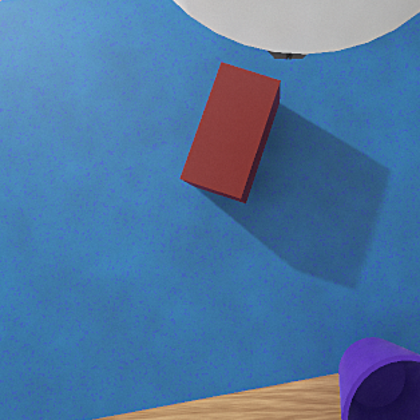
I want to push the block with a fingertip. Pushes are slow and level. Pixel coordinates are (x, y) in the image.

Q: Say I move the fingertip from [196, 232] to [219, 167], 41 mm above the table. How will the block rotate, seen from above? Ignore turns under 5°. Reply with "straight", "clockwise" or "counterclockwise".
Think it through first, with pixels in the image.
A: In the image, it goes mostly up.
The center of mass is at [234, 137]. Projected to the push's height, it's at [231, 131].
The push's line passes through the center of mass.
Pushing up, through the center of mass, slides it with almost no turn.
Answer: straight
